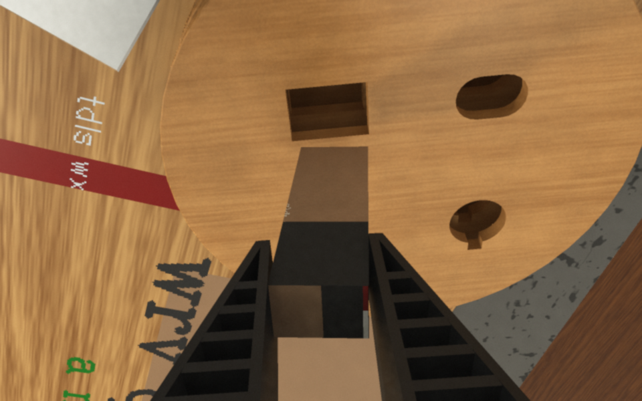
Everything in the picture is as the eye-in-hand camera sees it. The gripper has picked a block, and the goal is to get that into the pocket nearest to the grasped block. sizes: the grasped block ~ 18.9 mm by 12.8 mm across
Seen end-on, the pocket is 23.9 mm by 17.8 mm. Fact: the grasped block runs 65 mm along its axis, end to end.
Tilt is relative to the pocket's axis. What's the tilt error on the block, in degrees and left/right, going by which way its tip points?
5.4° right

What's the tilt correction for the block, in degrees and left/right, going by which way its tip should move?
5.4° left

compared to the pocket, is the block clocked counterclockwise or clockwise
clockwise

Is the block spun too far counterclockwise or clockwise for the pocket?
Clockwise

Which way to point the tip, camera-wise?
Toward the camera.

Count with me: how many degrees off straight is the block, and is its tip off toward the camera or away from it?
10.9 degrees, away from the camera.

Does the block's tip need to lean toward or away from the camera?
It needs to lean toward the camera.

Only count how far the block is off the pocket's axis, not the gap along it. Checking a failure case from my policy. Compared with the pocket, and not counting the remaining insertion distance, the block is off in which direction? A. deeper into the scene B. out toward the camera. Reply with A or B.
A

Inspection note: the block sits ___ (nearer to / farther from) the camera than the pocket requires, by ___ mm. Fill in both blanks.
Farther from, 9 mm
